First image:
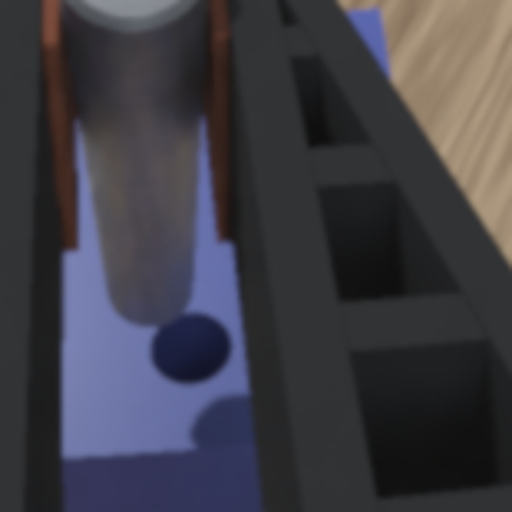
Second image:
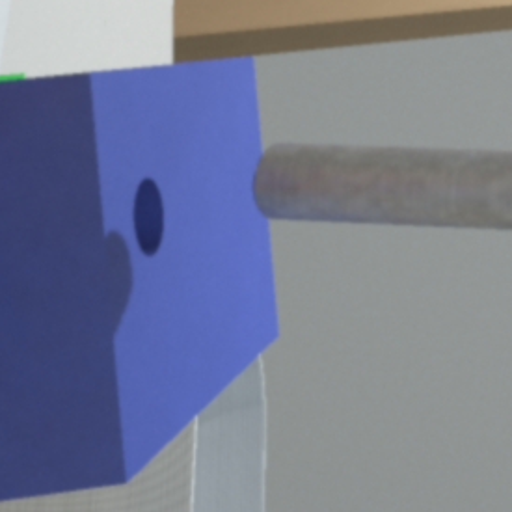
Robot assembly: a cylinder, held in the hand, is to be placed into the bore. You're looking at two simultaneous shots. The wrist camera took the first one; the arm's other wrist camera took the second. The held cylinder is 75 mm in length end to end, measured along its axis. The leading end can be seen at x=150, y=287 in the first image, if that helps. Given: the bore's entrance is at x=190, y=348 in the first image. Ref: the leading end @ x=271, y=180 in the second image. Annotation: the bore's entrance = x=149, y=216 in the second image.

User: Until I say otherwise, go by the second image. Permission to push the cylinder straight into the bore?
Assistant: Not yet. Swing the cylinder's tail end 8.1° toward the top of the picture and 15.1° to the far side, pivoting on its leading end. Shift the cylinder 2.7 mm toward the bottom of the picture. Then push it straight in.
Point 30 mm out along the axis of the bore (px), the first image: x=156, y=206
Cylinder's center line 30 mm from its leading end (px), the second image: x=501, y=189
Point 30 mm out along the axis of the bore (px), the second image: x=398, y=188
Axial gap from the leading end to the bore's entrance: 14.8 mm
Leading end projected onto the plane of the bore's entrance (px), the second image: x=146, y=194
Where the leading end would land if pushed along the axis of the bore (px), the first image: x=167, y=350
